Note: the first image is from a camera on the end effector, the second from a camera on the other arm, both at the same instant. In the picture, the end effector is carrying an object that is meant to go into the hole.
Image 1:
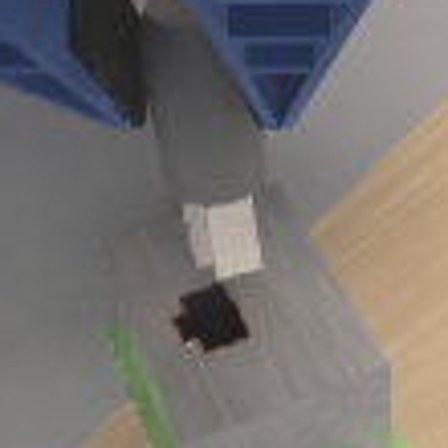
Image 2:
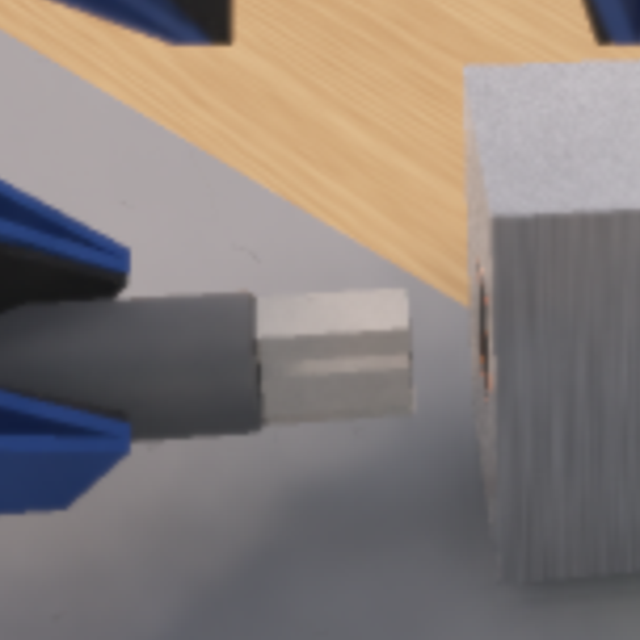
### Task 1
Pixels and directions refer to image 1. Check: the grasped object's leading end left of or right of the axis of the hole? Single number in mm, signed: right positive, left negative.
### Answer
4.3

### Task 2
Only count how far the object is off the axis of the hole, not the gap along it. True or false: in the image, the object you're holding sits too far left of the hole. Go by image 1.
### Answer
False

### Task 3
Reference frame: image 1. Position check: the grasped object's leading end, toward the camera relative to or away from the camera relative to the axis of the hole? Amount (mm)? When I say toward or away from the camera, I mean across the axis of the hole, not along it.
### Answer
away, 6.6 mm

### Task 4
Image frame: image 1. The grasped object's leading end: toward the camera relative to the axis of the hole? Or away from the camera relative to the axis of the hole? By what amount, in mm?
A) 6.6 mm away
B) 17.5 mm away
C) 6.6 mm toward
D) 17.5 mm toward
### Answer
A

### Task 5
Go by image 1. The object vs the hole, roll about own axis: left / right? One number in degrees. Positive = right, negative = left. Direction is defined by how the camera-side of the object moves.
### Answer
-6

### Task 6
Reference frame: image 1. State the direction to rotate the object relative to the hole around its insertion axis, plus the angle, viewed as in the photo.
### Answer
counterclockwise, 6°
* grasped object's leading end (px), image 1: [230, 248]
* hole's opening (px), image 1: [214, 316]
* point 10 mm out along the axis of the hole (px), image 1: [204, 271]
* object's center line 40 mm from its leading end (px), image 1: [191, 23]
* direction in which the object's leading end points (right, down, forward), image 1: [0.00, 0.67, 0.74]
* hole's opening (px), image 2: [483, 331]
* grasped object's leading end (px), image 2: [410, 351]
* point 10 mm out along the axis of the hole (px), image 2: [381, 338]
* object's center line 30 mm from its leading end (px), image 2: [103, 372]
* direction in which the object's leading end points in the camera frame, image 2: [0.97, -0.06, 0.21]
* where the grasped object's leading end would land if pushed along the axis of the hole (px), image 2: [479, 347]
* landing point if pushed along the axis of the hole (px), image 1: [236, 279]
